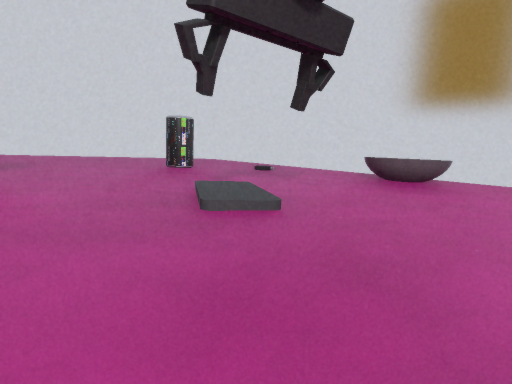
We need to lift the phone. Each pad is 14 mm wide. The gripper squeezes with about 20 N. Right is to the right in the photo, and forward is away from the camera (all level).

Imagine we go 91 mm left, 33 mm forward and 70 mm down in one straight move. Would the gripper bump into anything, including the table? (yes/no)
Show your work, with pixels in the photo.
Path of the gripper's tip: (255, 102) to (171, 168)
Height above the table: 95 mm to 25 mm
Nothing is in the way.
Answer: no
